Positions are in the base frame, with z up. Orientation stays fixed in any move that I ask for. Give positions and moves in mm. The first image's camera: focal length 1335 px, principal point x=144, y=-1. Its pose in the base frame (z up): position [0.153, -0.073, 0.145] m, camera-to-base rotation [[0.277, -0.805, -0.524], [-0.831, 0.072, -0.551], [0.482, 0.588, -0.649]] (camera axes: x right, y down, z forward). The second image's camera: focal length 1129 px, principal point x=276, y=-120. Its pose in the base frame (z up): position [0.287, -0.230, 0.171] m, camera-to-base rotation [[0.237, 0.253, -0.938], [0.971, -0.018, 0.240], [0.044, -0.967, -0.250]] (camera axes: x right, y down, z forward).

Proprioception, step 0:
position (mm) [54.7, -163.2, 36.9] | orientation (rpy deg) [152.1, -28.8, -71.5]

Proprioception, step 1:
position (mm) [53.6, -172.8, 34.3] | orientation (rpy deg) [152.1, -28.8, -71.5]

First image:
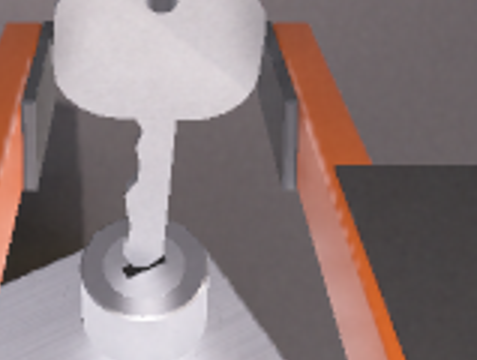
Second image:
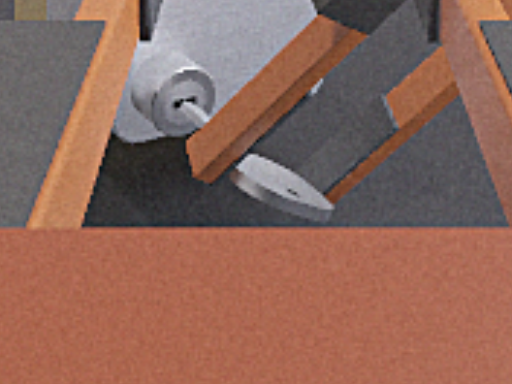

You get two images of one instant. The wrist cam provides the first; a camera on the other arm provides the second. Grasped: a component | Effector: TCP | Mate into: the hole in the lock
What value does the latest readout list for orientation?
[152.1, -28.8, -71.5]
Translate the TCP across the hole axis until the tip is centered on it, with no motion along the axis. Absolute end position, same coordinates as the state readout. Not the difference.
[53.7, -173.1, 35.0]
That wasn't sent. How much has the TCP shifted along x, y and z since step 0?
[-1.1, -9.6, -2.6]
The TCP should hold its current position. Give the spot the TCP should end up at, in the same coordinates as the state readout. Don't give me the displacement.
[53.6, -172.8, 34.3]
